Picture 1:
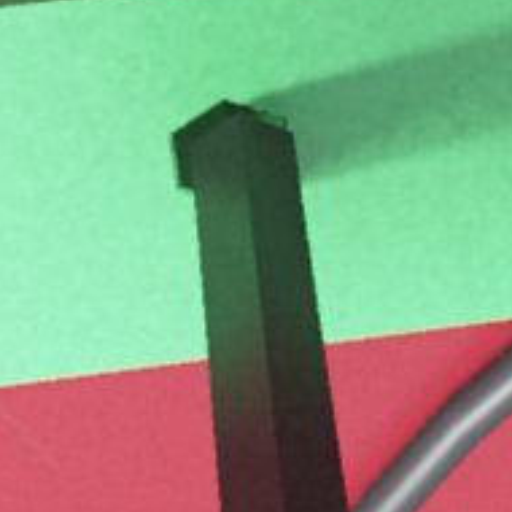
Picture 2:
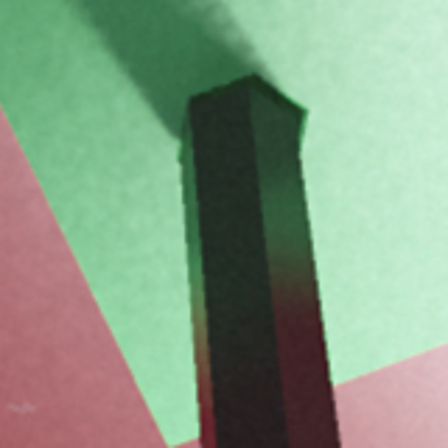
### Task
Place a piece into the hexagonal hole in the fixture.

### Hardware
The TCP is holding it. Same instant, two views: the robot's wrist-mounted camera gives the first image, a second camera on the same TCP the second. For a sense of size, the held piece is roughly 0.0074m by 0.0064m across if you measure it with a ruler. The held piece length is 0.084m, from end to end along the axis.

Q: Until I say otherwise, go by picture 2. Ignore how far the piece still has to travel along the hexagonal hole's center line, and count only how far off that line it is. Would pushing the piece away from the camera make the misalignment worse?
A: No
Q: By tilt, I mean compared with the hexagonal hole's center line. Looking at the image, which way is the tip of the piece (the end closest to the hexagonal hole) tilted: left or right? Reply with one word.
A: right
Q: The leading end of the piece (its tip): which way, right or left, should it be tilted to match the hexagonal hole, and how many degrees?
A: Left, 3°
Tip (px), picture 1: (244, 164)
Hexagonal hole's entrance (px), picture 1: (231, 155)
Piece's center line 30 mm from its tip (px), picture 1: (277, 447)
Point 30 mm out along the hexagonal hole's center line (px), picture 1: (267, 459)
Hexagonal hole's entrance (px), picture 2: (242, 134)
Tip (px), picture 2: (237, 138)
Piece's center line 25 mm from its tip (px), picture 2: (262, 379)
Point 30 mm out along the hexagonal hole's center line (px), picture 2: (303, 415)
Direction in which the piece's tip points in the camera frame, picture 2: [-0.14, -0.52, 0.84]
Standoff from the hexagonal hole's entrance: 1.5 mm
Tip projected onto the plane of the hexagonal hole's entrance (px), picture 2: (235, 126)
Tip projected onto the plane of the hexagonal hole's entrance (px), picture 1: (243, 150)
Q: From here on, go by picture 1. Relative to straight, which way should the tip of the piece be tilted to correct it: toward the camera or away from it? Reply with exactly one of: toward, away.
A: toward
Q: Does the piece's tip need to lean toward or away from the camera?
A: It needs to lean toward the camera.
